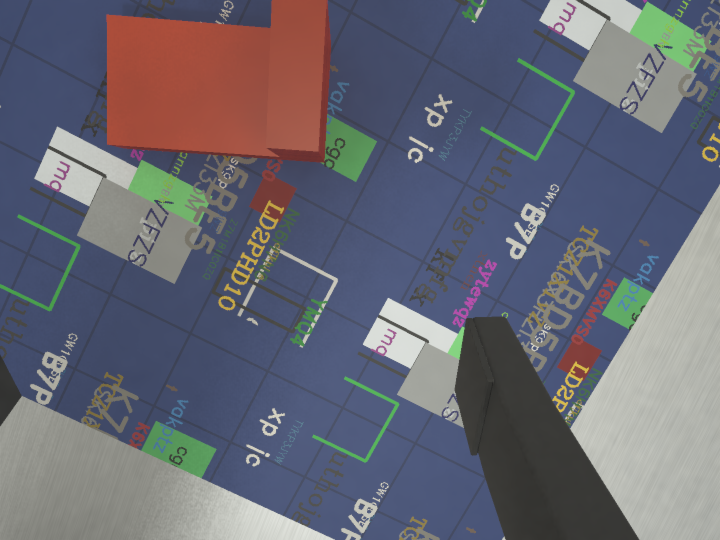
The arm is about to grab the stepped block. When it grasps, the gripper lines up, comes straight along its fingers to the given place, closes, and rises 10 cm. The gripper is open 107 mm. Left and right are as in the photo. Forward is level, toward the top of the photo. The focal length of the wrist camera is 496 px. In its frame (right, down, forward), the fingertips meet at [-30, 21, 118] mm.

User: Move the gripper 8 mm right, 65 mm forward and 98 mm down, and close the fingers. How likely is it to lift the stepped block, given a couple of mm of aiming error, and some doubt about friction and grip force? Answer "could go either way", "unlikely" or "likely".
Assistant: likely

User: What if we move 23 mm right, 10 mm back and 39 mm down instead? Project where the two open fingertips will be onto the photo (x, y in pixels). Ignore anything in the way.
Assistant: [164, 351] and [500, 347]
